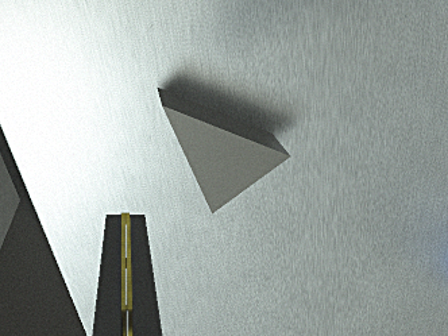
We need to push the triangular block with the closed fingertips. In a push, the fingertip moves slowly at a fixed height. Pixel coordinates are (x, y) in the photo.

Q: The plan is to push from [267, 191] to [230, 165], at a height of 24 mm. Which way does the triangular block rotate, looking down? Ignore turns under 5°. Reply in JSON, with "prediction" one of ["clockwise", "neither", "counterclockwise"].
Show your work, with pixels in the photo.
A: In the photo, it goes mostly left.
The center of mass is at [216, 148]. Projected to the push's height, it's at [219, 154].
The push's line passes through the center of mass.
Pushing left, through the center of mass, slides it with almost no turn.
Answer: {"prediction": "neither"}
